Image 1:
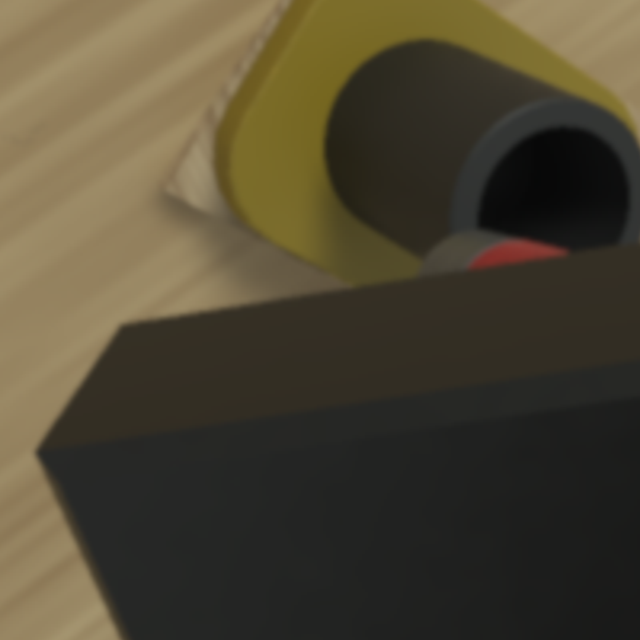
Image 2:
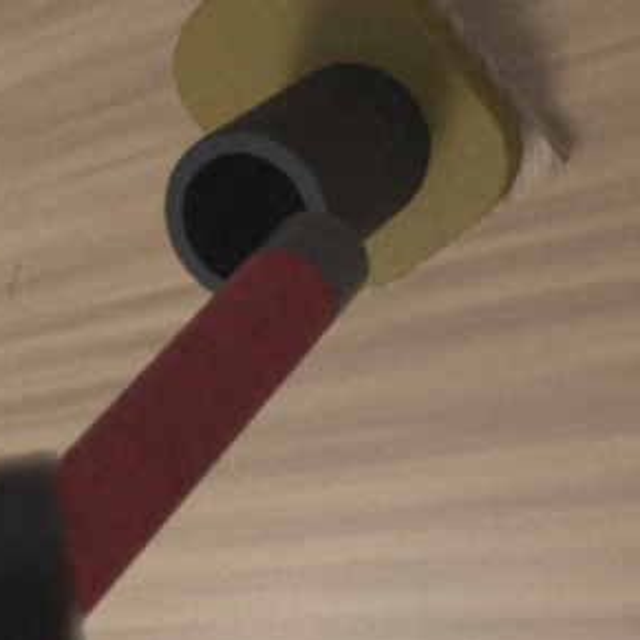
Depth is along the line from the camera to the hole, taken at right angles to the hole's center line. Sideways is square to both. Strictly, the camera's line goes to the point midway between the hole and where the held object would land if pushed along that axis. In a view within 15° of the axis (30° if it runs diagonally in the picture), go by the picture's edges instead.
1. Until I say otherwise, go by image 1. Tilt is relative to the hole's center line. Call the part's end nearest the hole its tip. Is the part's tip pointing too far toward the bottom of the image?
Yes

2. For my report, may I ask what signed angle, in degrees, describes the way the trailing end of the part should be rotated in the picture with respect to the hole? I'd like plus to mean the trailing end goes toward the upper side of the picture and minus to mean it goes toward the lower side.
-7°

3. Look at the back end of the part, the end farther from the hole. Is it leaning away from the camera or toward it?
Toward it

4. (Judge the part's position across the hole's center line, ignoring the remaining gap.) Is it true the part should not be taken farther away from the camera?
No

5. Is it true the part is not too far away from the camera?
Yes

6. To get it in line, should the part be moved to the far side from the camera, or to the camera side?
To the far side from the camera, 10.9 mm.

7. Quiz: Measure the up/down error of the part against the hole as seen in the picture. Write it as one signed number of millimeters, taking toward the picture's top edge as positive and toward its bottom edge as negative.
-13.1 mm
